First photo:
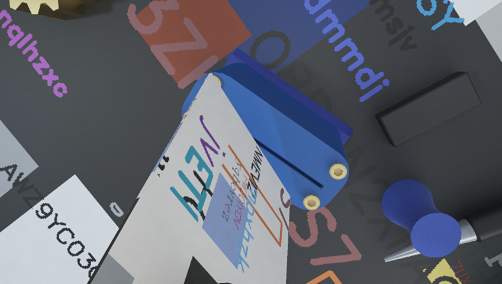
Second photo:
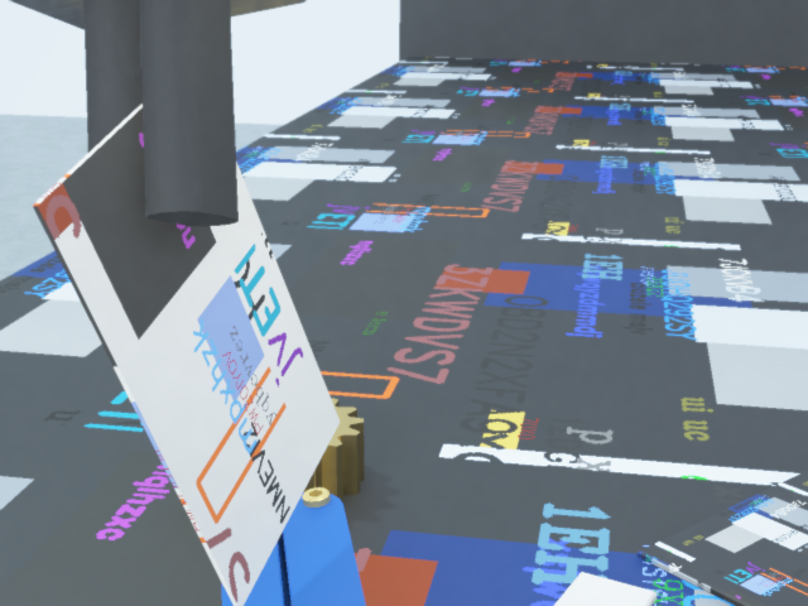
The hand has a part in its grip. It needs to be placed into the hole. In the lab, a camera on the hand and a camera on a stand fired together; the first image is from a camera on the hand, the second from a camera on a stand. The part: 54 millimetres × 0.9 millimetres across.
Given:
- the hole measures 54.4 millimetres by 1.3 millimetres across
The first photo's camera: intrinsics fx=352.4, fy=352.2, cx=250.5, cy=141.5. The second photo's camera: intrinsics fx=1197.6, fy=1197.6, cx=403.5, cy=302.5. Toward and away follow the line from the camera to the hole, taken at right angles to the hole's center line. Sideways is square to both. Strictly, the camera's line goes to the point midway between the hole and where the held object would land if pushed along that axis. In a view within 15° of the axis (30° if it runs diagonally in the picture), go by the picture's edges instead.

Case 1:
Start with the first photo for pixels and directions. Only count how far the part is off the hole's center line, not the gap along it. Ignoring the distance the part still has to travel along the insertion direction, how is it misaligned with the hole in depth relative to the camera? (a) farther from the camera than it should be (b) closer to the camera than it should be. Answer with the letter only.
b

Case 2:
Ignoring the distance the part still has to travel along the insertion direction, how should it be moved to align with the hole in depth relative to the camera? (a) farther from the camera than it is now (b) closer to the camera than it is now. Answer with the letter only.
a

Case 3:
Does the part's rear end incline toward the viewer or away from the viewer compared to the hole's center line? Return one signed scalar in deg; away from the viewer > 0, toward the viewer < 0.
13

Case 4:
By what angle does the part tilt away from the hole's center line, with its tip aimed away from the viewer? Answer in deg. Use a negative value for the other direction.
-13

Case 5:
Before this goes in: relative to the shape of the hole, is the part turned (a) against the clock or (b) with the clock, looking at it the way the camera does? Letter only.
b

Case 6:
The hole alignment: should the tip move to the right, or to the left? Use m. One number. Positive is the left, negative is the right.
-0.0037

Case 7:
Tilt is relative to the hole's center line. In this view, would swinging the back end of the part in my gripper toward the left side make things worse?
No

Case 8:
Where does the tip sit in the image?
(253, 140)

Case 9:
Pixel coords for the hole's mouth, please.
(262, 146)

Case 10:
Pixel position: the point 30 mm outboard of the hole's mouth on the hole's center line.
(248, 178)

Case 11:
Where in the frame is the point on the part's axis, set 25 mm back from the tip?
(242, 189)

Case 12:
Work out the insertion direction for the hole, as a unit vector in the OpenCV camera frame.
[0.17, -0.30, 0.94]

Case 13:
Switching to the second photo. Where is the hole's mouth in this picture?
(284, 571)

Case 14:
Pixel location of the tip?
(293, 509)

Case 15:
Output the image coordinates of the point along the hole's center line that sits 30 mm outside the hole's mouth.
(261, 434)

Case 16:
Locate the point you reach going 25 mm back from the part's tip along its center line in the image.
(249, 411)

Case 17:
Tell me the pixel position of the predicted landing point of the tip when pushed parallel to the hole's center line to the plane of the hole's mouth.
(300, 556)

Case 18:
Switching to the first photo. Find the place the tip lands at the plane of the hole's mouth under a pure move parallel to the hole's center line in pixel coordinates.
(258, 131)

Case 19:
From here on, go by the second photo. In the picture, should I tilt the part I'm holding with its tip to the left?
Yes

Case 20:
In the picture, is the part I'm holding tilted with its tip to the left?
No

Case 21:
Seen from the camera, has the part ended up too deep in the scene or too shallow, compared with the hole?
Too deep
